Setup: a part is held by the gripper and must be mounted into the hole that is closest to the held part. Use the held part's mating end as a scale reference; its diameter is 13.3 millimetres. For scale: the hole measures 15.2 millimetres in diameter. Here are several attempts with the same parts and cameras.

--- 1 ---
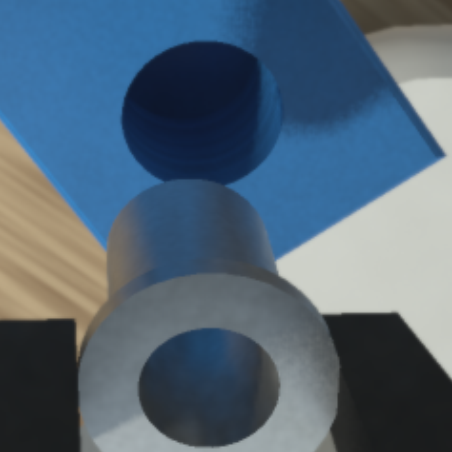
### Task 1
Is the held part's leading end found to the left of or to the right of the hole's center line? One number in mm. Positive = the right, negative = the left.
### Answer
-4
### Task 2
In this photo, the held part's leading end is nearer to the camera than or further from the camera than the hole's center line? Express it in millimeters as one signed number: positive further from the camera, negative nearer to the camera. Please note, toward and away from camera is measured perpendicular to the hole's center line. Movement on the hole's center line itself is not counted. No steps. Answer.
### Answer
3
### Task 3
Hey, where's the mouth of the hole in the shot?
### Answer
(202, 116)

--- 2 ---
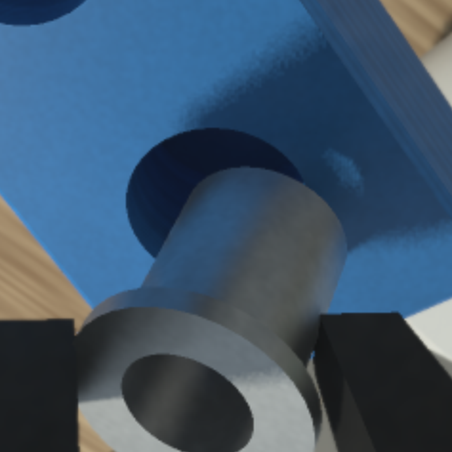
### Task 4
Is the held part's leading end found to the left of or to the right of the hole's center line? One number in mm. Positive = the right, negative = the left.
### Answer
4
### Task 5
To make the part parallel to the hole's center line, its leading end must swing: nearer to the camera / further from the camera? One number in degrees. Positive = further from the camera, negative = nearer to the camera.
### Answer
8
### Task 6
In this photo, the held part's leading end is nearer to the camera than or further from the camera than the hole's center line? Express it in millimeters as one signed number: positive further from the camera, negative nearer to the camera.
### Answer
0
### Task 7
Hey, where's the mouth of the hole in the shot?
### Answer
(216, 208)

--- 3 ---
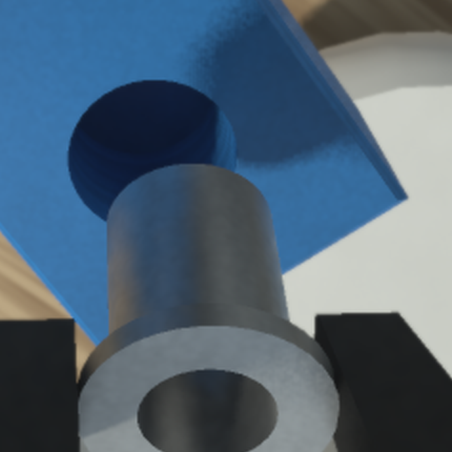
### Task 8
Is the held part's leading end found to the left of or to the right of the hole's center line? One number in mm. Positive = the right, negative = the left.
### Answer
2
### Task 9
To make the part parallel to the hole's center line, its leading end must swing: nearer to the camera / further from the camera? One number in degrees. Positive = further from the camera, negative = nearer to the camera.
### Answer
14
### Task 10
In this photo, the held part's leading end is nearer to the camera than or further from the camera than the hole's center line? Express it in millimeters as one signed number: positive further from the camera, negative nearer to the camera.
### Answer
1
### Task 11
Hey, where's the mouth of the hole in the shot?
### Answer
(152, 158)

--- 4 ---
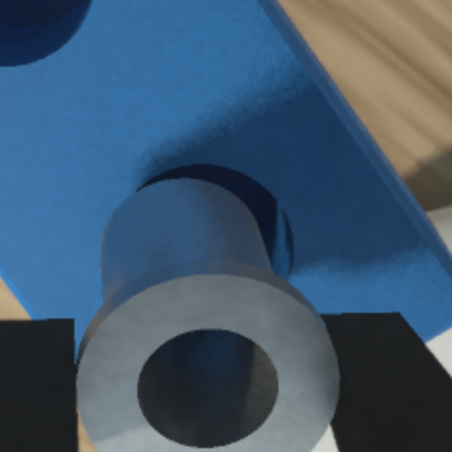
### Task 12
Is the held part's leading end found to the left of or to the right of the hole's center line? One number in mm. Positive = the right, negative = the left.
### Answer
-2
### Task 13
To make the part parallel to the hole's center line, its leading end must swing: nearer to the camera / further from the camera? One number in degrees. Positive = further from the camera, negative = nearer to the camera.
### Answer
9
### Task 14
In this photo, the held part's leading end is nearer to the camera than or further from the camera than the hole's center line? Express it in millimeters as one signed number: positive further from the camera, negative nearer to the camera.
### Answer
-1
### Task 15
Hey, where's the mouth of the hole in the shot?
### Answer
(202, 251)
